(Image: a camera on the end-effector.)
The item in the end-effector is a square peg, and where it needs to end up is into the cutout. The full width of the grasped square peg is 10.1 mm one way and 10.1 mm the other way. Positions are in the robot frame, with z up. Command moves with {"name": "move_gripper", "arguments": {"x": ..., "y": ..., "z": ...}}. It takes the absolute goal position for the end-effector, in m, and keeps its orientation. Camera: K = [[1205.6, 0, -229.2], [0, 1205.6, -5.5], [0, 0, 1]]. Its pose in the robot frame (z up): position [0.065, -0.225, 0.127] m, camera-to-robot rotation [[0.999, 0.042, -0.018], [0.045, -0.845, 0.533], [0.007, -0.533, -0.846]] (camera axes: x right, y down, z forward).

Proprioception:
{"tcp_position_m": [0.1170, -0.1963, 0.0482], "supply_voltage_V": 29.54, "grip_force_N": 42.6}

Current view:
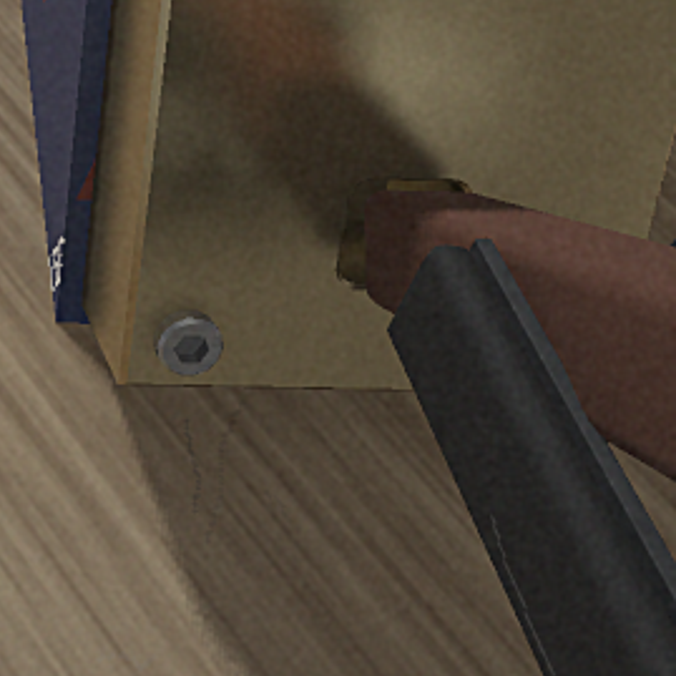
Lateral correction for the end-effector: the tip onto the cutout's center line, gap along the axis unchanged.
{"name": "move_gripper", "arguments": {"x": 0.1171, "y": -0.1967, "z": 0.0477}}
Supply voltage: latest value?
29.54 V
